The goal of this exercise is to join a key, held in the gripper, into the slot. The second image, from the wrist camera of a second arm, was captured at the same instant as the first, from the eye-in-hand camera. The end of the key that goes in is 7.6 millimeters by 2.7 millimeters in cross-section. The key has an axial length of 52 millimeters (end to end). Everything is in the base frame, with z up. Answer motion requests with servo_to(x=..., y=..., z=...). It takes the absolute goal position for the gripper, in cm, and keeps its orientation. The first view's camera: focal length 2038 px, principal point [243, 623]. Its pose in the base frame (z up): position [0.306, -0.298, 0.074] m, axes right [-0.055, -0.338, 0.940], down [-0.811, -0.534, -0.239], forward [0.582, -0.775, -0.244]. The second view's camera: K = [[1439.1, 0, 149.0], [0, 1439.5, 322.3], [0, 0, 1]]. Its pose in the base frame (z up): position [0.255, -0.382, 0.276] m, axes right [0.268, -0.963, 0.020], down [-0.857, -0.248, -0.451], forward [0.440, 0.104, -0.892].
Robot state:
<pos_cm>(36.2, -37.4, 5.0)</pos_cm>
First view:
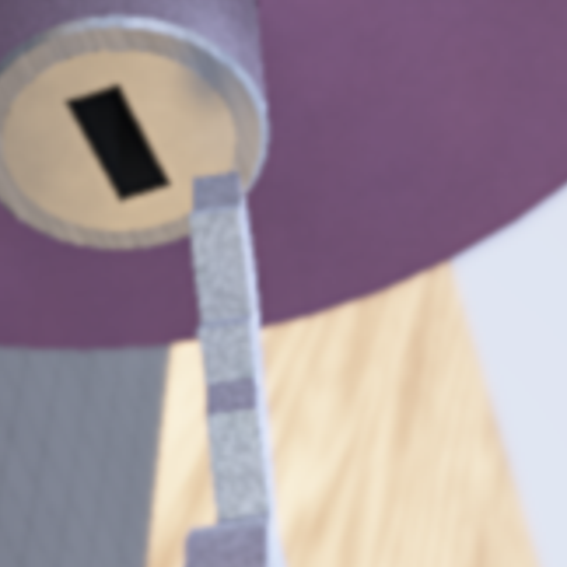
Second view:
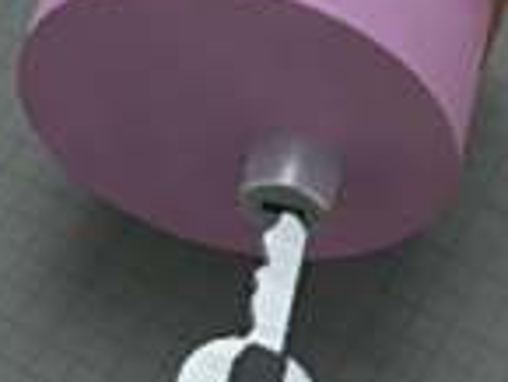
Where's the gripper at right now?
(36.2, -37.4, 5.0)
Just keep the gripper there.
servo_to(x=36.2, y=-37.4, z=5.0)
